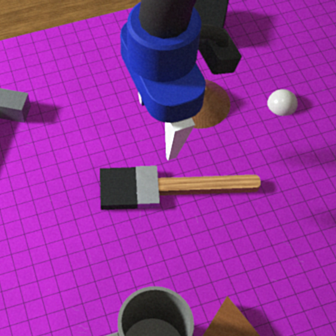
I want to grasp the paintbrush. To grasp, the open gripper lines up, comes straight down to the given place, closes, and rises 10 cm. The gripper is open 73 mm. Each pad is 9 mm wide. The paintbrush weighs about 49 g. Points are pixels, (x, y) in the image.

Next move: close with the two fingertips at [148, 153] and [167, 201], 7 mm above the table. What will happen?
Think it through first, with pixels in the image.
Way in: clear.
The fingers overlap it by 6 mm from their tips.
Width at the pads: 38 mm
Once gripped, the pads press on it about 15° from head-on.
Weight: about 49 g
Center of mass: [160, 186], 8 mm horizontally from the middle of where it's gripped
The pads can hold that.
Answer: It's held firmly, and lifts cleanly.
